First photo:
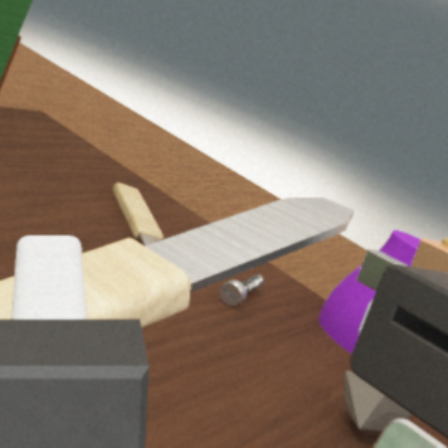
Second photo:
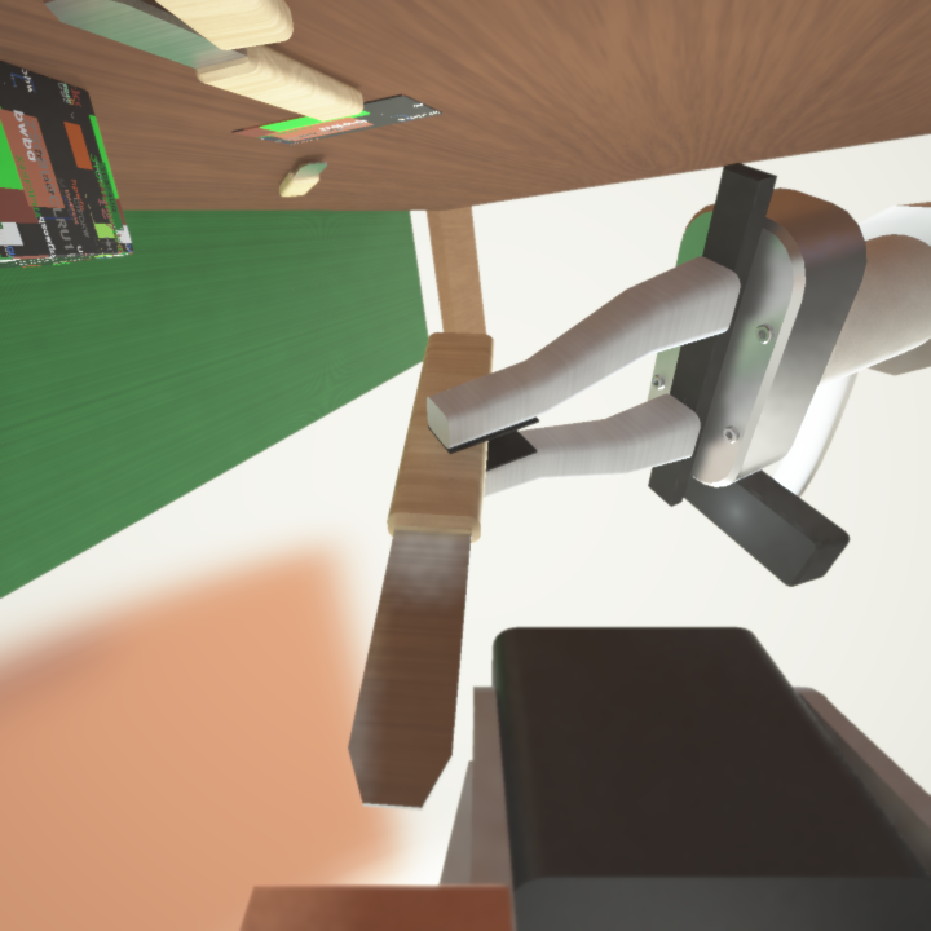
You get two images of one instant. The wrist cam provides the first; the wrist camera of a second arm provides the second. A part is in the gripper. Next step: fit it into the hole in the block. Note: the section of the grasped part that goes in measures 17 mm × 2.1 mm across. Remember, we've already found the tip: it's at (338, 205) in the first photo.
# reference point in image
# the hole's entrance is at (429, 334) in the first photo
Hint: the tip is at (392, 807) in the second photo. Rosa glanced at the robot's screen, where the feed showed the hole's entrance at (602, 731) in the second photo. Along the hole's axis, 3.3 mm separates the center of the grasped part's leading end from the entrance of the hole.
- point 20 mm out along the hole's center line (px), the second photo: (578, 644)
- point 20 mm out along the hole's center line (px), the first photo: (373, 329)
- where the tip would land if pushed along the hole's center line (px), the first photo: (346, 207)

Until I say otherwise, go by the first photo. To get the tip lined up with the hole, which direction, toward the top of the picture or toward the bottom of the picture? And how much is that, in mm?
down, 25.7 mm
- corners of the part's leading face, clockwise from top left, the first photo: (322, 196), (354, 210), (353, 214), (322, 200)
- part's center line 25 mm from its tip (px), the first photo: (266, 231)
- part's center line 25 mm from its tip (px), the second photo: (414, 661)

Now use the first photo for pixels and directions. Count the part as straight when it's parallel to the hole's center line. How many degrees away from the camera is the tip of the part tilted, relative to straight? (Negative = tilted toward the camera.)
-2.6°

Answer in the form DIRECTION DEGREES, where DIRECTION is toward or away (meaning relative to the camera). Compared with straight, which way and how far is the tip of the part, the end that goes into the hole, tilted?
toward 2.6

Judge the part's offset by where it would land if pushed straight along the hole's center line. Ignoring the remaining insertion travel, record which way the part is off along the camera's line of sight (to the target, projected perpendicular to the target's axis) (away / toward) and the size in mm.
Away, 23.4 mm

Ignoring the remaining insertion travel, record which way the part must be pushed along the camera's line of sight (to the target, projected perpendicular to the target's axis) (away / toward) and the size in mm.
Toward, 23.4 mm
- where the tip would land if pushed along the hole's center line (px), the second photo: (389, 826)

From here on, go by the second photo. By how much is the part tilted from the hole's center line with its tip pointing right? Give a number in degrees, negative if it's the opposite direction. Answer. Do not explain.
-5.2
